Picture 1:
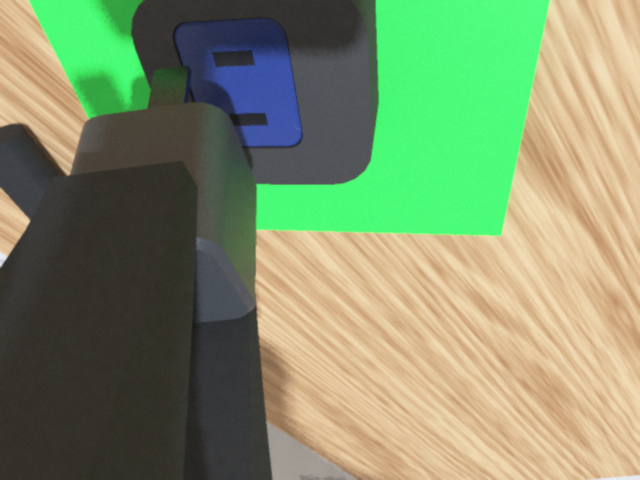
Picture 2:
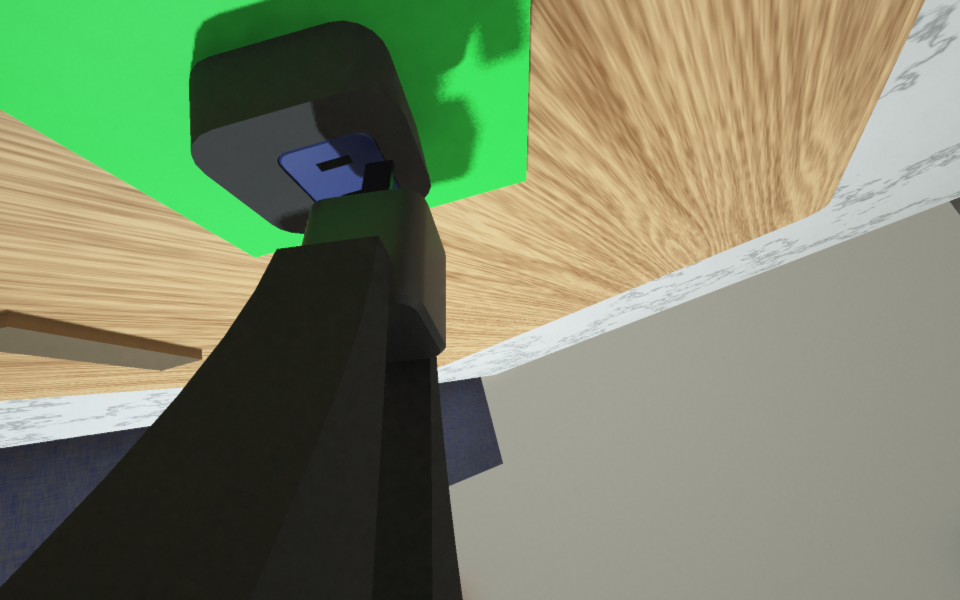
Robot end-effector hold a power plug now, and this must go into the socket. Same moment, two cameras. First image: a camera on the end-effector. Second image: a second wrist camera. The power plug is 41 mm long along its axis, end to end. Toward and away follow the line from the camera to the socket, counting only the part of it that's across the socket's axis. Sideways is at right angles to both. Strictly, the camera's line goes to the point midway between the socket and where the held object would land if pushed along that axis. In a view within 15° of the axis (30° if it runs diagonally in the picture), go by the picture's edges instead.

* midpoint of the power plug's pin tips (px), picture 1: (186, 96)
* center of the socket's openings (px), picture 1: (241, 90)
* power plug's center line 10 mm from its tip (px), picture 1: (181, 136)
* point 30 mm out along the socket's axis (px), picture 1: (188, 189)
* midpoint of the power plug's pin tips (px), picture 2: (390, 184)
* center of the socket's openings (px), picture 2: (347, 179)
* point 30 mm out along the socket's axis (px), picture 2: (367, 293)
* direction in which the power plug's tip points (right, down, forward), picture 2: [-0.05, -0.85, 0.52]
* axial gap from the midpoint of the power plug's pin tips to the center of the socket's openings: 3.8 mm
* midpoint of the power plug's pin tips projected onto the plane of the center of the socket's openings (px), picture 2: (387, 171)
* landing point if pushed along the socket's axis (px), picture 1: (192, 86)
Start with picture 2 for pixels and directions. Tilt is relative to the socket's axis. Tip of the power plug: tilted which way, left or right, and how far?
13° to the right
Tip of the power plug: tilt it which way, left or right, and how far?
13° to the left
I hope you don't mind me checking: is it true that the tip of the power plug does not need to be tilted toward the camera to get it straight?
No
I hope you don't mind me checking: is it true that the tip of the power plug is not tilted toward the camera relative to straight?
Yes
